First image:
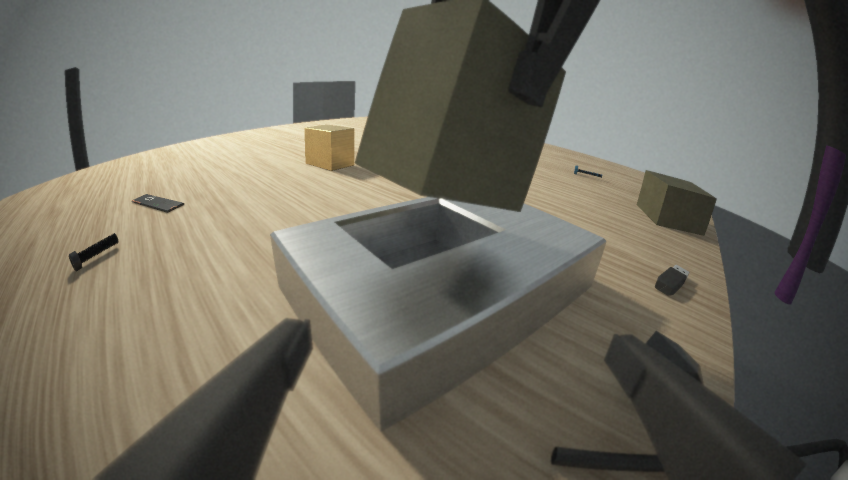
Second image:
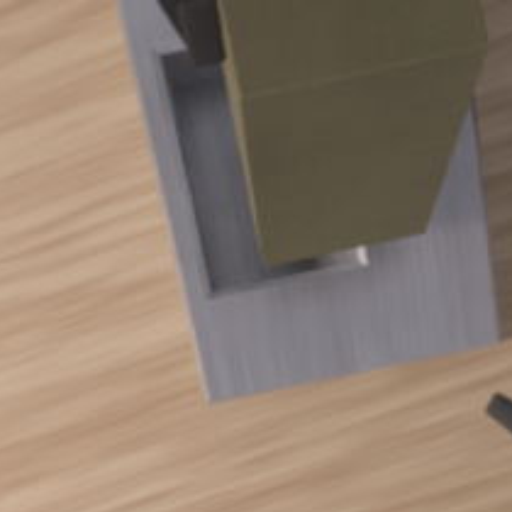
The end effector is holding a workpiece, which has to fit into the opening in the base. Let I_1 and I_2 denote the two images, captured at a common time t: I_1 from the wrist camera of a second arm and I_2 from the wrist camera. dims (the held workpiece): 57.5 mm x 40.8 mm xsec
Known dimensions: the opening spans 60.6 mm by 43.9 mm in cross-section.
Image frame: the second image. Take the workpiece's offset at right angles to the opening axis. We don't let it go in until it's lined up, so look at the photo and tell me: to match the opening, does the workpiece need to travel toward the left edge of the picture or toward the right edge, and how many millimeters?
Toward the left edge, 15 mm
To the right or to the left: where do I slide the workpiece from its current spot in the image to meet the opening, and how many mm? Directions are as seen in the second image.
To the left, 15 mm
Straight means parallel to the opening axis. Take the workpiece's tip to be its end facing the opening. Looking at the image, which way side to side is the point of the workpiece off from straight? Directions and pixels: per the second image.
Right
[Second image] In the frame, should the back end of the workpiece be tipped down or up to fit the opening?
down
